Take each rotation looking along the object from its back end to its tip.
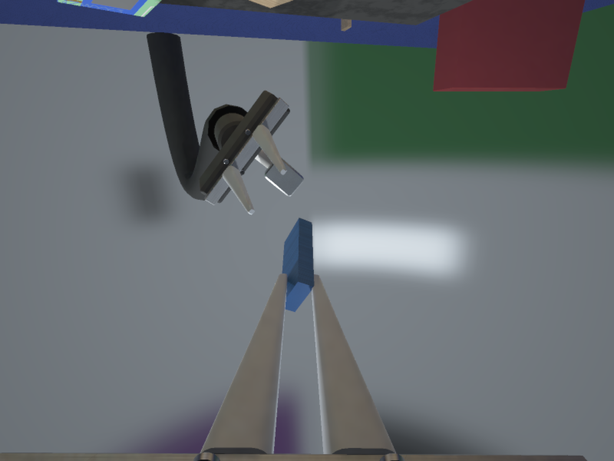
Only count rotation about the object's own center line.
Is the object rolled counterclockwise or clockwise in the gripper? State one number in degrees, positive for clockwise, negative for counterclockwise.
24
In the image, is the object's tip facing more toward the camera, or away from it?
away
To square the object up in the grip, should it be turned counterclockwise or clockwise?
counterclockwise
